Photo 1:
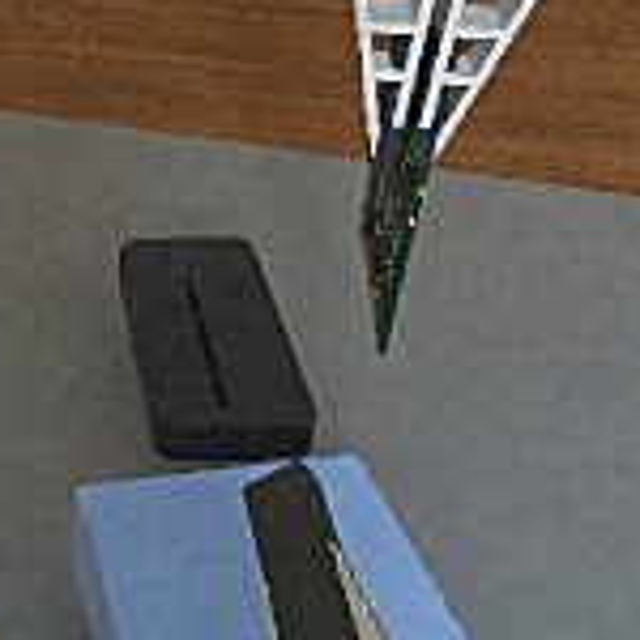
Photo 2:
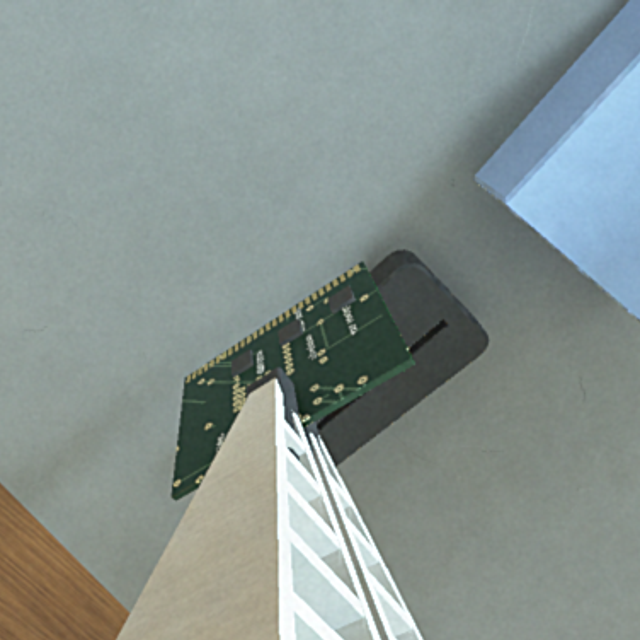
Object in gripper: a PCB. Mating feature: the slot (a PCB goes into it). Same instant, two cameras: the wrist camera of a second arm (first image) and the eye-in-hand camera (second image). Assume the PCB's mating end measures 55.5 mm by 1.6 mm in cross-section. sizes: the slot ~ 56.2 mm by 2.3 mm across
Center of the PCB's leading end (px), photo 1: (370, 288)
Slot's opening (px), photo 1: (204, 337)
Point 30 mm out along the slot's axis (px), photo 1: (216, 241)
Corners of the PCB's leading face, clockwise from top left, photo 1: (358, 232), (364, 233), (384, 352), (377, 351)
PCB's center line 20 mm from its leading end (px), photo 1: (385, 221)
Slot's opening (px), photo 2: (369, 385)
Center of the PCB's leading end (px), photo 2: (270, 324)
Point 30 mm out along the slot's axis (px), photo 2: (391, 445)
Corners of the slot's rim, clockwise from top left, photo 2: (300, 438), (442, 320), (447, 325), (304, 442)
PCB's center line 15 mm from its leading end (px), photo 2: (273, 352)
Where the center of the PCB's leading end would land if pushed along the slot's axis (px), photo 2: (267, 302)
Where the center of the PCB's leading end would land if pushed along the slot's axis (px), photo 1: (361, 331)
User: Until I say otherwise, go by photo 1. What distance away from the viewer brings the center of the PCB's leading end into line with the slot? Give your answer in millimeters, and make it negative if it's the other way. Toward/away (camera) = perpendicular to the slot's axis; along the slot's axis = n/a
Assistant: -14.8
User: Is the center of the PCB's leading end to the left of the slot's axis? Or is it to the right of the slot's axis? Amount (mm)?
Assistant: Right, 39.2 mm
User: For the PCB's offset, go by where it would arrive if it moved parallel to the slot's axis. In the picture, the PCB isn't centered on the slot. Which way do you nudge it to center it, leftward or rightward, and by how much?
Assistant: Leftward, 39.2 mm
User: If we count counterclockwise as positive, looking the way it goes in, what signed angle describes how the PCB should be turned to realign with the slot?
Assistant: 11°
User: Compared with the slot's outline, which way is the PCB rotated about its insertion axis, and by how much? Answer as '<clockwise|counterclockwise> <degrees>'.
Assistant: clockwise 11
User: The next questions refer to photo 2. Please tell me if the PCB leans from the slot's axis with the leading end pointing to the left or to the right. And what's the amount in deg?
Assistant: 0°
